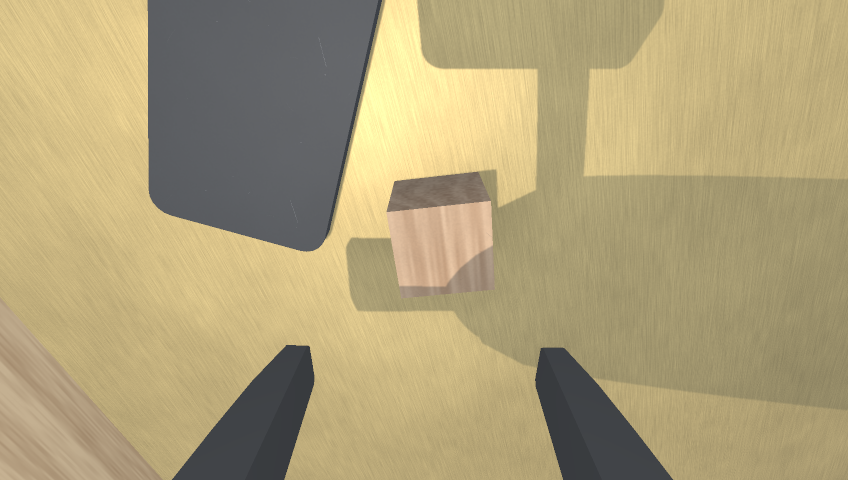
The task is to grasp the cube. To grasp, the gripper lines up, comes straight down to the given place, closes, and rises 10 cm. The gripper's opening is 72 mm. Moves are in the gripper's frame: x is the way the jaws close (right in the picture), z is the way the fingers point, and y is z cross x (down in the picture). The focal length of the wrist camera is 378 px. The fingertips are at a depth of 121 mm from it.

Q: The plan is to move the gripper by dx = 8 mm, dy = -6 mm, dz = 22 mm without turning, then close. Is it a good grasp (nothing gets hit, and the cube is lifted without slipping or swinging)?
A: No.

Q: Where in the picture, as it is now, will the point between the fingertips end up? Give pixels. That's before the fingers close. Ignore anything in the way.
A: (447, 305)

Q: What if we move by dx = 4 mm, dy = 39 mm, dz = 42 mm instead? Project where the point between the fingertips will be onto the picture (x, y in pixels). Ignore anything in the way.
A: (432, 361)

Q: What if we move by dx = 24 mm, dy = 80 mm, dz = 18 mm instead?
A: (476, 467)
